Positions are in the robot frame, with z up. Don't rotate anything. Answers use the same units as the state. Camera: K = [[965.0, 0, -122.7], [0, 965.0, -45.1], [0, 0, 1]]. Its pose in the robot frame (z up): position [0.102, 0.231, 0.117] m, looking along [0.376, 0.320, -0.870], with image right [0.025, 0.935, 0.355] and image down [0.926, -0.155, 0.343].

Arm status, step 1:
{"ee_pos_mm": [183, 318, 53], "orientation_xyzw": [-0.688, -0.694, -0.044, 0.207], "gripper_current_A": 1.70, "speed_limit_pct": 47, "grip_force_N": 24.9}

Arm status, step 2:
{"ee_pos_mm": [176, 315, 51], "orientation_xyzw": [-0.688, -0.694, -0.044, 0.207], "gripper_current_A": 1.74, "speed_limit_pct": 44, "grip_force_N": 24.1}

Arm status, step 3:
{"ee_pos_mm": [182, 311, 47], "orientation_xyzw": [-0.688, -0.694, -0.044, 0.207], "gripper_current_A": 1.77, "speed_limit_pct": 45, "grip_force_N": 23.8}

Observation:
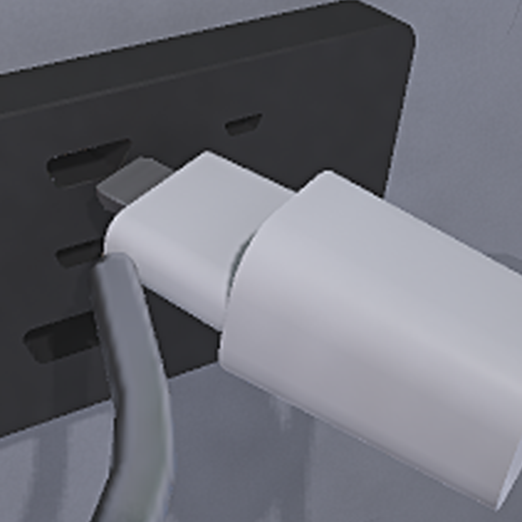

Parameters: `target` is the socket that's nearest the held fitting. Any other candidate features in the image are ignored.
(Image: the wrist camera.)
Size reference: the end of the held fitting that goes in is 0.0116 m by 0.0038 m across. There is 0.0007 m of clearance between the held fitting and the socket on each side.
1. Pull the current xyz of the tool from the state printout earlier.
[182, 311, 47]

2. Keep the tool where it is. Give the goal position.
[182, 311, 47]

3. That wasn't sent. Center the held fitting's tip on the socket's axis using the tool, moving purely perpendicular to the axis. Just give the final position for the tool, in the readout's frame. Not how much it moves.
[180, 308, 47]

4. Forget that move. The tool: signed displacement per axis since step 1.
[-1, -7, -6]
